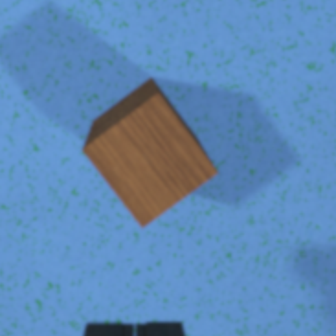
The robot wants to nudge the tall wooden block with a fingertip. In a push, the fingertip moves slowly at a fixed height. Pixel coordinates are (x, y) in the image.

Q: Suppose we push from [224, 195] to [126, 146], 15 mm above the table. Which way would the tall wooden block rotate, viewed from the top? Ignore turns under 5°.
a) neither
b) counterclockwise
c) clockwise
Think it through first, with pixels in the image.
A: In the image, it goes mostly left.
The center of mass is at [147, 143]. Projected to the push's height, it's at [146, 135].
The push's line passes below the center of mass.
Pushing left, below the center of mass, turns it clockwise.
Answer: c
